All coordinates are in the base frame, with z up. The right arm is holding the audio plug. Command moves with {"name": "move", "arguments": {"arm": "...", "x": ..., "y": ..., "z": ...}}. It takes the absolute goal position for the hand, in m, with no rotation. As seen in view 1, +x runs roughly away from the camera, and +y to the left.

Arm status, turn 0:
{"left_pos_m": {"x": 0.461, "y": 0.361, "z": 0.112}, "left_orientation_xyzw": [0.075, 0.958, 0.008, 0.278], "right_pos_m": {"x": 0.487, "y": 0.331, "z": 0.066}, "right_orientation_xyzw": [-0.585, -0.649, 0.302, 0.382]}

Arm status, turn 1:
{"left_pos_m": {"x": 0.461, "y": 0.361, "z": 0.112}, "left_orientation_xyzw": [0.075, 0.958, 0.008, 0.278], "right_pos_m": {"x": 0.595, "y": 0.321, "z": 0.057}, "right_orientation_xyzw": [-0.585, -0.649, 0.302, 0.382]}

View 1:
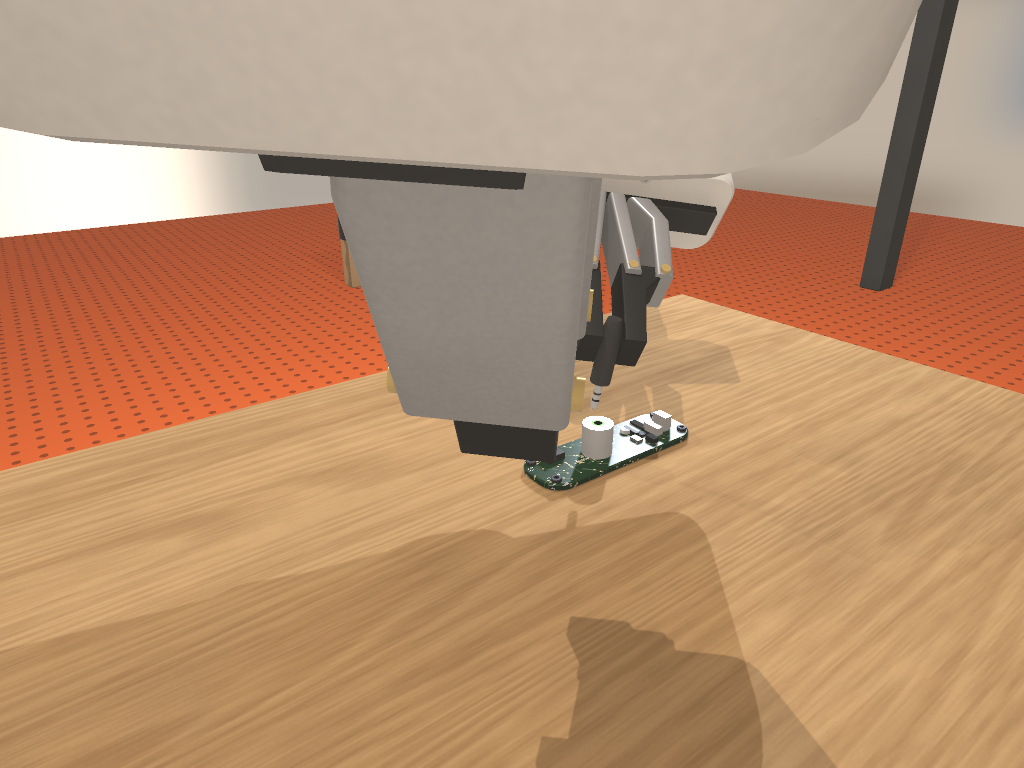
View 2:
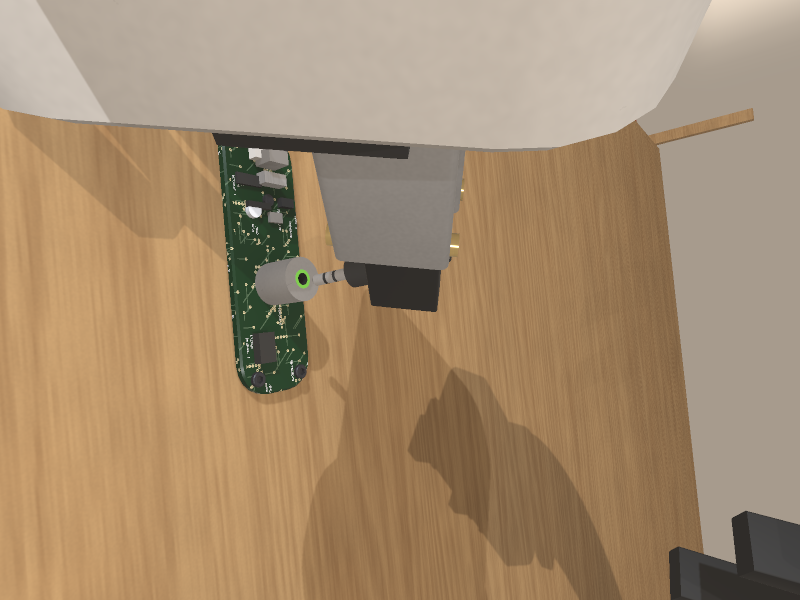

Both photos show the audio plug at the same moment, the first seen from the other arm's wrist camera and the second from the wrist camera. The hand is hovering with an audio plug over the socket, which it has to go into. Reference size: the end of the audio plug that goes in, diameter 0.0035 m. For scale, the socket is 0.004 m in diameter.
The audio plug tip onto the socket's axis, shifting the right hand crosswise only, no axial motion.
{"name": "move", "arguments": {"arm": "right", "x": 0.594, "y": 0.319, "z": 0.057}}
